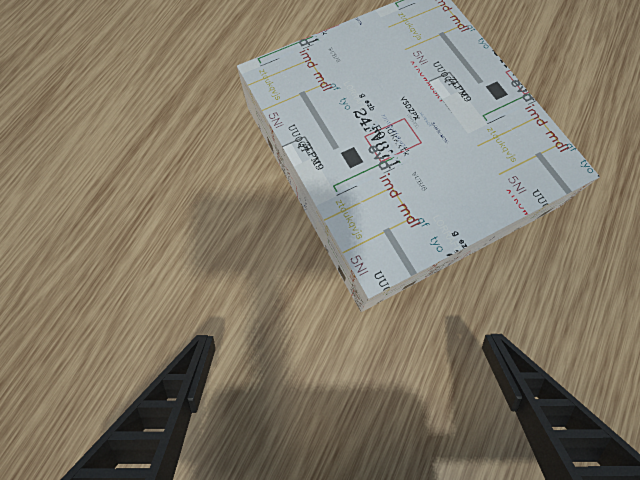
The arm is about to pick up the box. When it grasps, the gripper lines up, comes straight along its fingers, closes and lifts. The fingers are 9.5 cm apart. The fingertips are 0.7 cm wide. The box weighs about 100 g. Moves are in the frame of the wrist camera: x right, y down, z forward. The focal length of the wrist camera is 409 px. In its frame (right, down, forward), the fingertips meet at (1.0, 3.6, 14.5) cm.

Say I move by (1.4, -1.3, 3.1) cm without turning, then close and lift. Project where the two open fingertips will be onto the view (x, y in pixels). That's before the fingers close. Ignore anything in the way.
(266, 294) and (487, 293)

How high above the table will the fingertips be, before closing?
0.7 cm

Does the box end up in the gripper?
No
